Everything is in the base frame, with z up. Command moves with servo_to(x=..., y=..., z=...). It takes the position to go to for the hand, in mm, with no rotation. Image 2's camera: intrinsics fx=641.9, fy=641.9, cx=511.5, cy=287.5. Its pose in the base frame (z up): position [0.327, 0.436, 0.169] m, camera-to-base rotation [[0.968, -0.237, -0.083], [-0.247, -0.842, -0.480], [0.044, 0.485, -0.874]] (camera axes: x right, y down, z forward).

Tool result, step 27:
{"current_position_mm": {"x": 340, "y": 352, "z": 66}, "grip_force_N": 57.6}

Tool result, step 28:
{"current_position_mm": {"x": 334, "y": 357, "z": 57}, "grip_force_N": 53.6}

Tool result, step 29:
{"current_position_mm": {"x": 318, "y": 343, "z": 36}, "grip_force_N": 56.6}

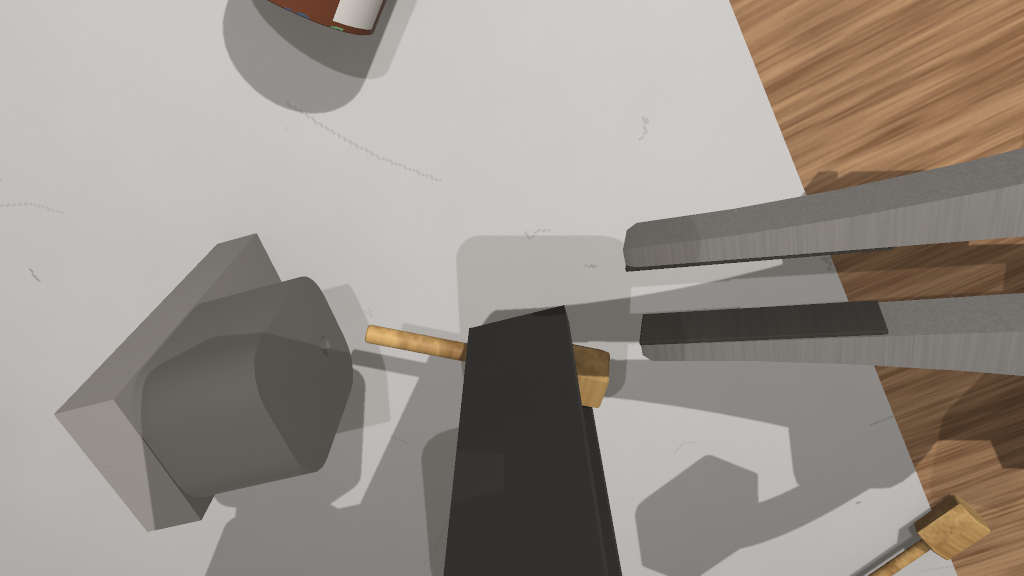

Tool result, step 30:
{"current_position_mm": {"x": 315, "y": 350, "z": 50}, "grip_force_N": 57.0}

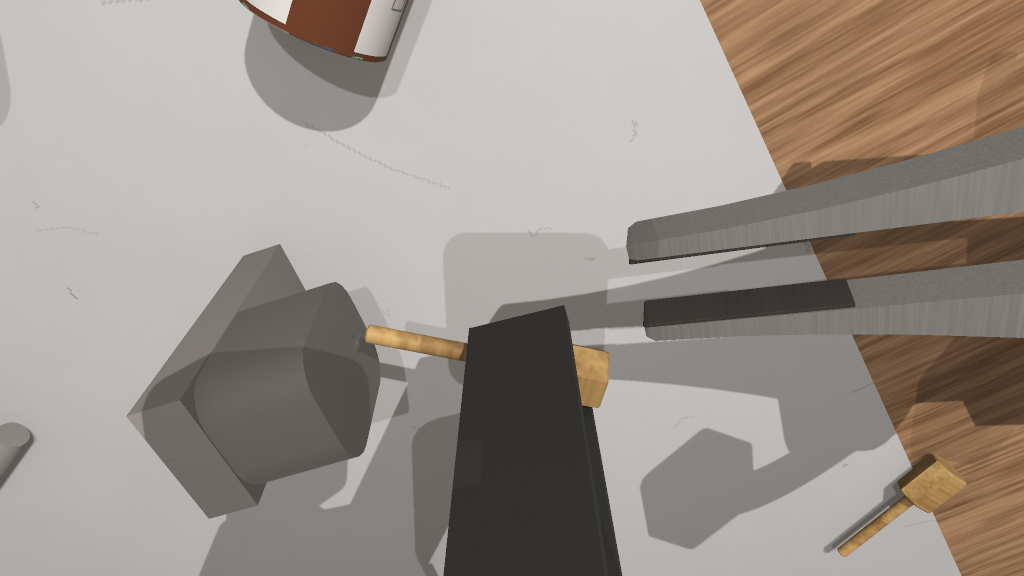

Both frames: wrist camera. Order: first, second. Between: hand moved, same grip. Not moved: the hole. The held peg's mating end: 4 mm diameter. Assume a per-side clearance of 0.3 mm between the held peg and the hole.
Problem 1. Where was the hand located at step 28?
{"x": 334, "y": 357, "z": 57}
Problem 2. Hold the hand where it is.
servo_to(x=315, y=350, z=50)
